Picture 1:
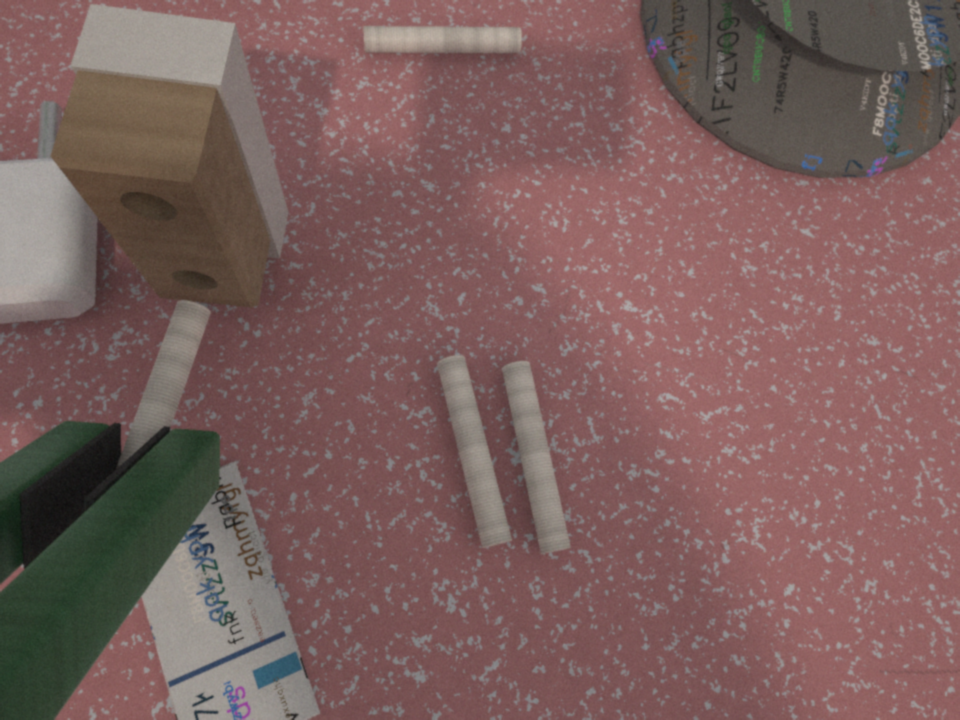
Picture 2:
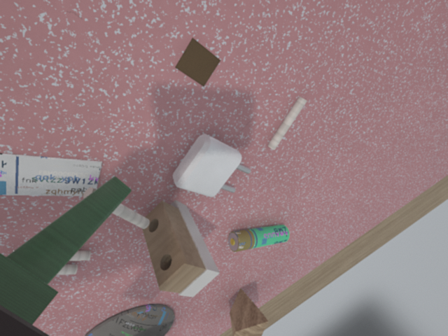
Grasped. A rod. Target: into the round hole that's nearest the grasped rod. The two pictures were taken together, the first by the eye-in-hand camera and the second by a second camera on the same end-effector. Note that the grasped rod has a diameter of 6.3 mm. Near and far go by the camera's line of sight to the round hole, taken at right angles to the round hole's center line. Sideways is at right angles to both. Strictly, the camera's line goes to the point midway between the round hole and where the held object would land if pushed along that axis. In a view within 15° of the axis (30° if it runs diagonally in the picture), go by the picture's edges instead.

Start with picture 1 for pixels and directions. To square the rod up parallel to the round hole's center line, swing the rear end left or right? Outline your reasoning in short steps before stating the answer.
Tip at (194, 307)
20 mm back along its center line: (159, 404)
If it were straight, that would be at (172, 406)
The difference has a component of 13.0 px left
At about 5.85 px/mm, that's 13.0 / 5.85 = 2.2 mm
Its rear end leans asin(2.2 / 20) = 6° that way, so its tip points right
Final answer: Right
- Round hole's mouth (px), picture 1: (194, 280)
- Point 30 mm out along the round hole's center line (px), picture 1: (161, 428)
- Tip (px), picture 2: (145, 223)
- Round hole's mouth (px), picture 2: (153, 225)
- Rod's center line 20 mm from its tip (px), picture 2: (120, 210)
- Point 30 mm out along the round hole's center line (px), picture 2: (111, 209)
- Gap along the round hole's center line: 5.8 mm
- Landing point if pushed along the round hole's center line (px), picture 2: (152, 226)
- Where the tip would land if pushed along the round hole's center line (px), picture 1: (200, 280)
